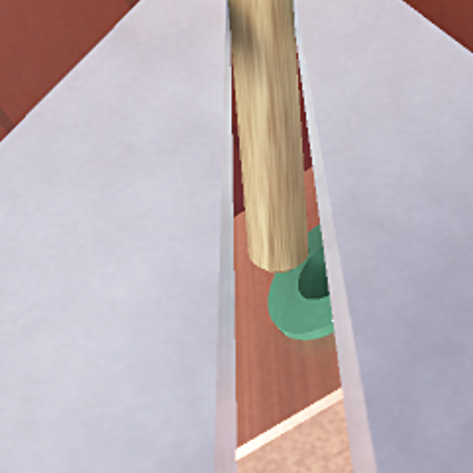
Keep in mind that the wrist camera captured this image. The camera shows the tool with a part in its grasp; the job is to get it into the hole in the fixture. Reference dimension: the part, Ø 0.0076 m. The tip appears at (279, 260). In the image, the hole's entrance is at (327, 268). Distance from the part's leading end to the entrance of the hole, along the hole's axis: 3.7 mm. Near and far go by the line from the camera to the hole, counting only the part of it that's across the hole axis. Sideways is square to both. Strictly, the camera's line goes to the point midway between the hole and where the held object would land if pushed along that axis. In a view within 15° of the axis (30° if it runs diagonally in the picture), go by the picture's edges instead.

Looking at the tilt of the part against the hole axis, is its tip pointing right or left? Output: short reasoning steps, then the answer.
Tip at (279, 260)
30 mm back along its center line: (263, 47)
If it were straight, that would be at (129, 94)
The difference has a component of 130.0 px right
At about 8.43 px/mm, that's 130.0 / 8.43 = 15.4 mm
Its back end leans asin(15.4 / 30) = 31° that way, so its tip points left
So: left
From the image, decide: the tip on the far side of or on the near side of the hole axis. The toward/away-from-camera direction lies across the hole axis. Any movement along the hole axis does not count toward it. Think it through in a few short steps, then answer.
Tip at (279, 260), hole at (327, 268)
Gap along the axis ≈ 3.7 mm
Pushed straight in, it lands at (296, 279)
Its miss has a component of 14.1 px to the far side
Scale that way ≈ 4.47 px/mm
Offset = 14.1 / 4.47 = 3.2 mm
So: far side
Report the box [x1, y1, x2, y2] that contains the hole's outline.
[298, 238, 358, 299]
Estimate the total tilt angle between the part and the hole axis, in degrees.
33°
